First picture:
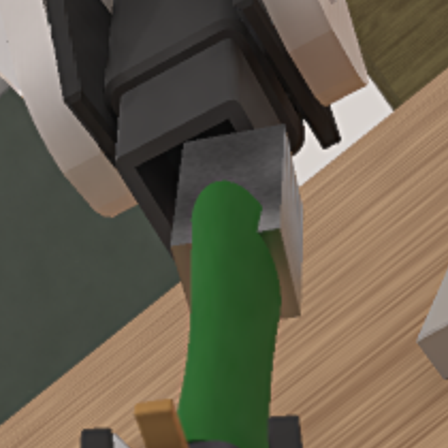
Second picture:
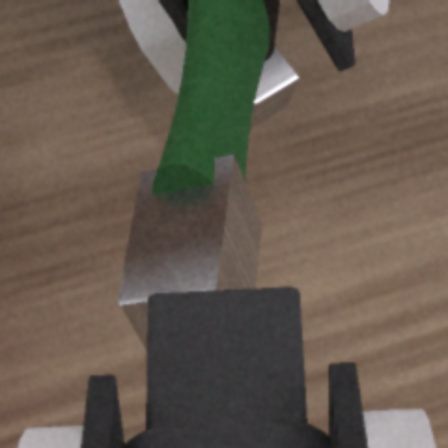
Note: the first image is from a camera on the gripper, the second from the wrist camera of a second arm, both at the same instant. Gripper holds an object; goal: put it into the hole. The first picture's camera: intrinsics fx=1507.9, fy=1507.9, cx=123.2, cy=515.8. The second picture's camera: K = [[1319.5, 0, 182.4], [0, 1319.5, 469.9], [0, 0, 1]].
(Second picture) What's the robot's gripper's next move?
Swing the object's back end 7° left and 3° toward the camera, pivoting on its tip. Turn it 15° counterclockwise, as seen from its back end. Shift the object 3.4 mm right. Then guide it straight in.
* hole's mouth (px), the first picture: x=206, y=186
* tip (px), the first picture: x=244, y=174
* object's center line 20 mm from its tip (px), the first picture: x=232, y=330
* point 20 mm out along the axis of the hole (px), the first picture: x=209, y=316
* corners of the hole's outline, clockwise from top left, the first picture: x=134, y=167, x=228, y=118, x=277, y=204, x=185, y=249
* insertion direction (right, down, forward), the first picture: [0.03, -0.63, 0.77]
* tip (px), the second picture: x=183, y=330
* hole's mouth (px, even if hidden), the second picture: x=226, y=335
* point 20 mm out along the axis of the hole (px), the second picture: x=222, y=143
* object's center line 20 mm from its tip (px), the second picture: x=209, y=150
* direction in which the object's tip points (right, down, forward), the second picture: [-0.11, 0.83, -0.54]
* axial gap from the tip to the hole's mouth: 0.8 mm
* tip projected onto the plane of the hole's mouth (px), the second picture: x=183, y=338
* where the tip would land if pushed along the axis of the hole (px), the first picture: x=244, y=169
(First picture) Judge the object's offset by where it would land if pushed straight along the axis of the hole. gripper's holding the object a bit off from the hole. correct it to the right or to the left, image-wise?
to the left
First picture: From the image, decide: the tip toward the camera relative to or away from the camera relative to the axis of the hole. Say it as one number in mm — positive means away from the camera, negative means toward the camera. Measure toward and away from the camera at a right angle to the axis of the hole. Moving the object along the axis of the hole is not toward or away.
-1.3
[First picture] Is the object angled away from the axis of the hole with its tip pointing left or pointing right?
right
